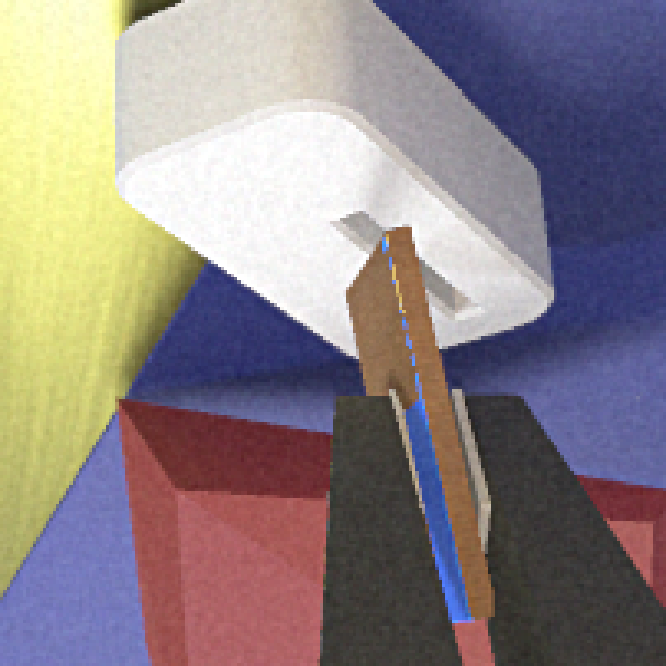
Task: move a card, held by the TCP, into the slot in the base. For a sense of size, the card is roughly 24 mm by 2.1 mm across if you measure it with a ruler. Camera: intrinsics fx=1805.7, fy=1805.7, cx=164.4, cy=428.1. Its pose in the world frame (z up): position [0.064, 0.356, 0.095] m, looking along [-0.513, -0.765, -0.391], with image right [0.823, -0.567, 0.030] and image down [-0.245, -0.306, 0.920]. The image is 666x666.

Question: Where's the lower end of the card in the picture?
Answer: [374, 260]
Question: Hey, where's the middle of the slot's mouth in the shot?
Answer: [411, 269]
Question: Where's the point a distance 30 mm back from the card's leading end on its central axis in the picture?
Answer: [449, 598]
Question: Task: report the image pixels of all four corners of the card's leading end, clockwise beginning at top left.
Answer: [385, 229], [410, 224], [366, 286], [344, 290]
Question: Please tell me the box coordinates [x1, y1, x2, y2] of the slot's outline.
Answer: [336, 214, 478, 318]
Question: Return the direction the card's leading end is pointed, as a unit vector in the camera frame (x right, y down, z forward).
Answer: [-0.20, -0.97, 0.12]
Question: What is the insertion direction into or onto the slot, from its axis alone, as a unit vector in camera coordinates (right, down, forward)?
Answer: [-0.03, -0.92, 0.39]
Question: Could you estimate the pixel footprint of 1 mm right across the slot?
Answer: 10.6
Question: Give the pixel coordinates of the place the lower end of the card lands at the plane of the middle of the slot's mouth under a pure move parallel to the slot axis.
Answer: [370, 203]
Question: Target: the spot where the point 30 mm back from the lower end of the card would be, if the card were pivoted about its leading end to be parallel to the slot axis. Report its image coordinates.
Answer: [403, 588]
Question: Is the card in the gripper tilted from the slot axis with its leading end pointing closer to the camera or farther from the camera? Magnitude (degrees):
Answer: Closer, 17 deg
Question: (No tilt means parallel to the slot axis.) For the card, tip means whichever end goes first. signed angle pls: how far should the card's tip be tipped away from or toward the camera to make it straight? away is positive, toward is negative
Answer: +17°
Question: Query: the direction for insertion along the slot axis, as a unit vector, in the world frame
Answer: [0.00, 0.00, -1.00]
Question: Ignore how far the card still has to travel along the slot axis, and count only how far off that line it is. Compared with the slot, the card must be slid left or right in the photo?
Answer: Right
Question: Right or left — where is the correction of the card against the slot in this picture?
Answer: Right
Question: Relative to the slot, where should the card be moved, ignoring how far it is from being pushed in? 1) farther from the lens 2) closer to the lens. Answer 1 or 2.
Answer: 1
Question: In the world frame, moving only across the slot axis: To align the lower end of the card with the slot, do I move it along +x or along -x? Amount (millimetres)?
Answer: -x, 2.9 mm
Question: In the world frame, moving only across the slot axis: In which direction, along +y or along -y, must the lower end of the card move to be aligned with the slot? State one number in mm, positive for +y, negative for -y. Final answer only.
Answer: -13.5
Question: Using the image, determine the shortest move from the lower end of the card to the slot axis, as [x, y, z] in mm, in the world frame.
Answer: [-2.9, -13.5, 0.0]
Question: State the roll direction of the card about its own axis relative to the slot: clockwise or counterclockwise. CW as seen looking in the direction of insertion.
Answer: Clockwise
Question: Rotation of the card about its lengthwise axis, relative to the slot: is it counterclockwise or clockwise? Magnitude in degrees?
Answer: Clockwise, 35 deg
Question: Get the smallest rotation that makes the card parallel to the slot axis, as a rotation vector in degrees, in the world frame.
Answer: [-19, 1, 0]
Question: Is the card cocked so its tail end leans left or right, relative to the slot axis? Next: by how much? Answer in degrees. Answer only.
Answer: Right, 7 deg
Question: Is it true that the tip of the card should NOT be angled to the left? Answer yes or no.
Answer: yes
